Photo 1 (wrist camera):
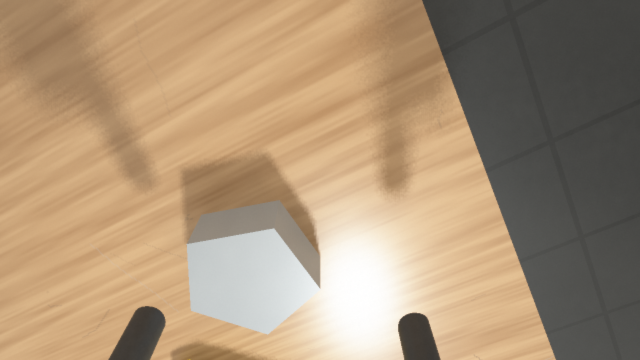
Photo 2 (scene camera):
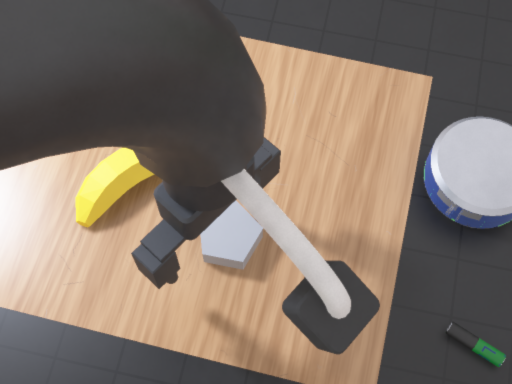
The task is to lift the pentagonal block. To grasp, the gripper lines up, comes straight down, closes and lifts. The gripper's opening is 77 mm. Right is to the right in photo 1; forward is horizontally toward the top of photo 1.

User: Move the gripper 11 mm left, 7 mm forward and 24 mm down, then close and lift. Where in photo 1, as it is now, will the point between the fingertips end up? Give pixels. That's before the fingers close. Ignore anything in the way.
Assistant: (258, 258)

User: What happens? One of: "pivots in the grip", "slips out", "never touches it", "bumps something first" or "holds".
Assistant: holds
